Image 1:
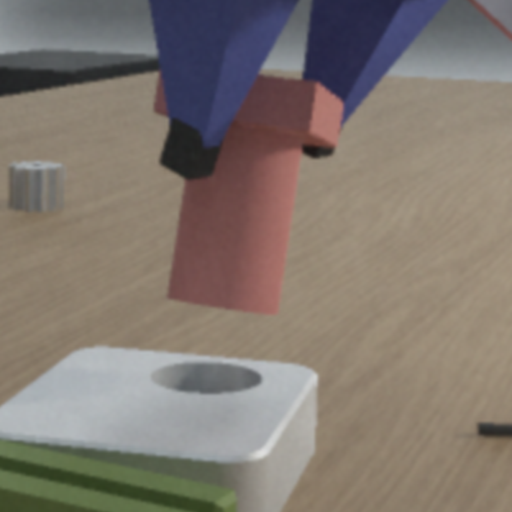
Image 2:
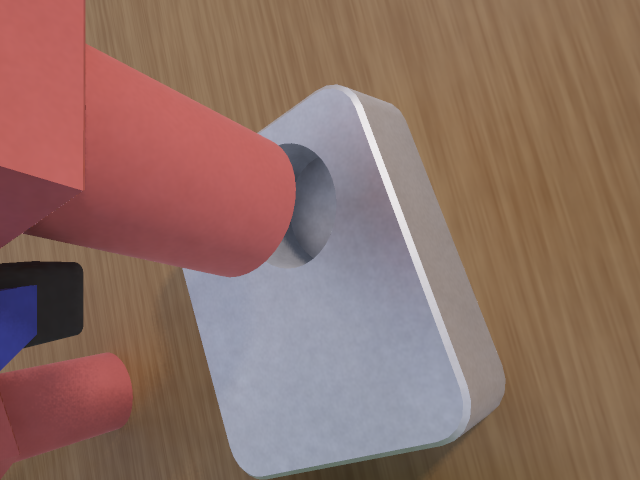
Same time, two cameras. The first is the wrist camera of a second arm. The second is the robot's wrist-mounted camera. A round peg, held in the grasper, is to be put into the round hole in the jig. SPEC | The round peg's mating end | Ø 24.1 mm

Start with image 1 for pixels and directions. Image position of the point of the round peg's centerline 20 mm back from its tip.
(236, 213)
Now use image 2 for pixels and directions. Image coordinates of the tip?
(239, 205)
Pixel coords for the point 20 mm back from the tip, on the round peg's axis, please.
(137, 169)
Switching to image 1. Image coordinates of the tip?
(222, 305)
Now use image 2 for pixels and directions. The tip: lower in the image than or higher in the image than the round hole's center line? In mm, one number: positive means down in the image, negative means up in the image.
0.4
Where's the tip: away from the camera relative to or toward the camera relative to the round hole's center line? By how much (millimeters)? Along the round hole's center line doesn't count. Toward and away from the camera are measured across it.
4.2 mm toward
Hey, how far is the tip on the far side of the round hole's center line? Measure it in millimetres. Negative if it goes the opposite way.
-4.2
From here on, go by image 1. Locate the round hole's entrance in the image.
(206, 377)
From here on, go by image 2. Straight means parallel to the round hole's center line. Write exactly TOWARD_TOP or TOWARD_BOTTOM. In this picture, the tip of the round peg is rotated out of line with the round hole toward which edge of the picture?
TOWARD_BOTTOM
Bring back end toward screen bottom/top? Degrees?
Toward screen bottom, 13°
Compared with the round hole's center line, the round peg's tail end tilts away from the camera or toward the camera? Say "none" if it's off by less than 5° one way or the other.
none
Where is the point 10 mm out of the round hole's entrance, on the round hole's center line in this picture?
(249, 204)
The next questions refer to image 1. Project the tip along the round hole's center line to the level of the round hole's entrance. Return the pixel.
(220, 381)
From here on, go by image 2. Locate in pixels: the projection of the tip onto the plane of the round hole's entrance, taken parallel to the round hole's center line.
(301, 208)
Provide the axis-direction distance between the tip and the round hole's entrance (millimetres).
16.5
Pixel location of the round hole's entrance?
(285, 206)
